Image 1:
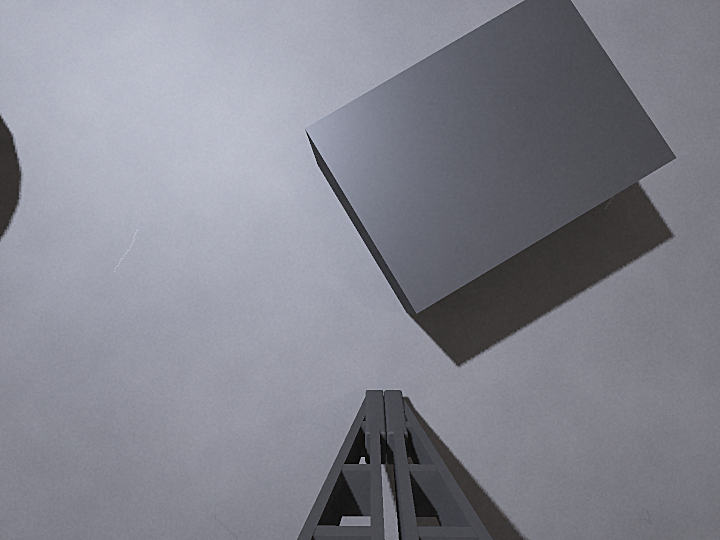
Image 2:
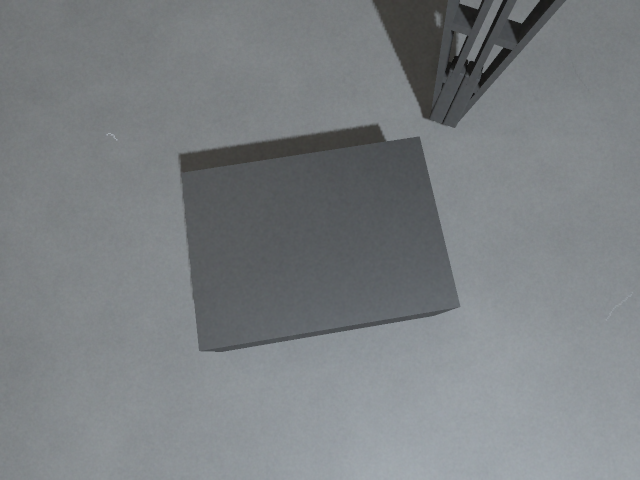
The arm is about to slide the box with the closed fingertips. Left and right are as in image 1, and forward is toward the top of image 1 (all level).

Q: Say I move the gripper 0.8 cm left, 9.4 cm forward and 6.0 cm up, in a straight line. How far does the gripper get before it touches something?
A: About 4.3 cm

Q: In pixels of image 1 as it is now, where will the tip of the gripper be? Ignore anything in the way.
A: [359, 60]
